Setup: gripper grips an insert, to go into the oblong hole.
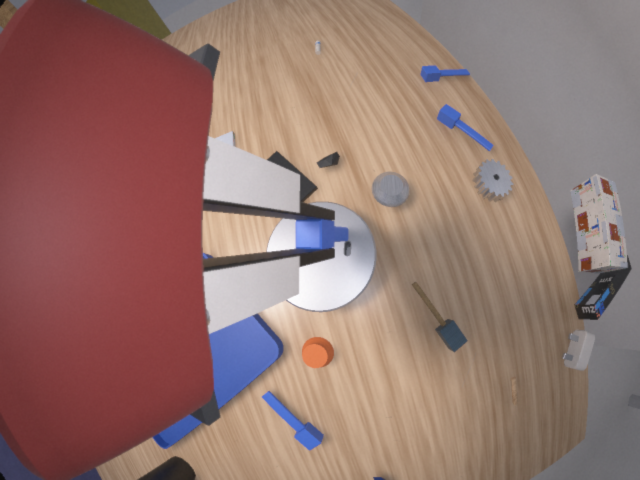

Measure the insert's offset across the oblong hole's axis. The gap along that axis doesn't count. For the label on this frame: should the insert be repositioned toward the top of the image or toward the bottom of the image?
Bottom
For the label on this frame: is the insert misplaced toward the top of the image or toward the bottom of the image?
Top
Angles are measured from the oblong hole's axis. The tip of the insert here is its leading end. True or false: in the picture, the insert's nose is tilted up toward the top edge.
True
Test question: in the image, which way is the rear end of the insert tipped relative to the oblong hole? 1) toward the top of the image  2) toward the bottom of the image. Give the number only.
2
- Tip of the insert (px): (345, 234)
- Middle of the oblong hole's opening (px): (347, 248)
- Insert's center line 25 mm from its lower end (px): (335, 234)
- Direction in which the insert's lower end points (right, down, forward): [0.36, -0.02, 0.93]
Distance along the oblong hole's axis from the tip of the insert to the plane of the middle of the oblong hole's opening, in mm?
Hard to tell from nearly end-on: about 0 to 9 mm. A side view would settle it.
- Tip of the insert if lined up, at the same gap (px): (347, 247)
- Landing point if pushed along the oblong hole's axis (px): (345, 234)
